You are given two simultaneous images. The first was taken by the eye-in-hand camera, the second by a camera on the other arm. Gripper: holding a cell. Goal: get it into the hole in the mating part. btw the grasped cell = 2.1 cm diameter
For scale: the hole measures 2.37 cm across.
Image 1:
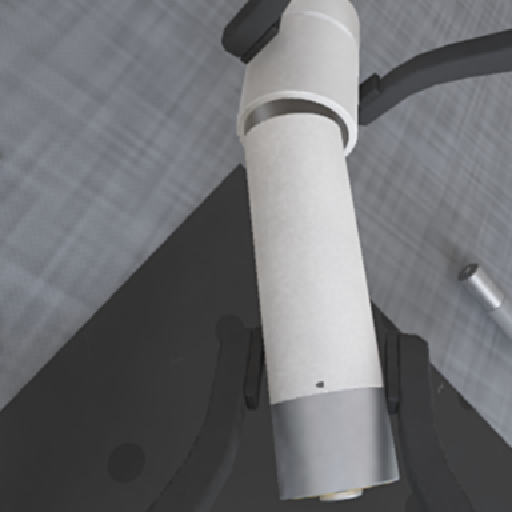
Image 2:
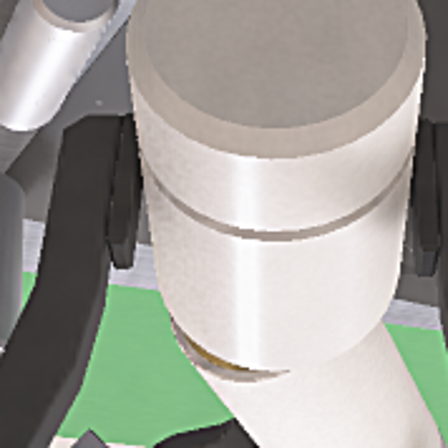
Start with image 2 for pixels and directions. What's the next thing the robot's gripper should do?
Swing the cell's tail end 16° left and 2° to the near side, pivoting on its tip. Shift the cell 2 mm right and 2 mm to the far side. Then slide it straight in.
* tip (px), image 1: (292,137)
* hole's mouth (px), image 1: (296,134)
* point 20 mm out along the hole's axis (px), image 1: (289,208)
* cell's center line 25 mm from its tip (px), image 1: (307,245)
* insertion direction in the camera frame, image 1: [0.03, -0.81, 0.58]
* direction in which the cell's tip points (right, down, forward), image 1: [-0.15, -0.91, 0.39]
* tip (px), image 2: (256,284)
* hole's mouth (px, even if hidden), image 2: (277,252)
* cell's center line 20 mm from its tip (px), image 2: (304,358)
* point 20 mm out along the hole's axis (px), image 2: (278,340)
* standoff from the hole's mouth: 3 mm
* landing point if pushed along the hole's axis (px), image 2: (256,268)
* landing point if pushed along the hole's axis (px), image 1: (293,125)
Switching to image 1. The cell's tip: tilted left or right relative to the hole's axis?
left
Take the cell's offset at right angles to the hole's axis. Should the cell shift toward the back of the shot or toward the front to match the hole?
Toward the back
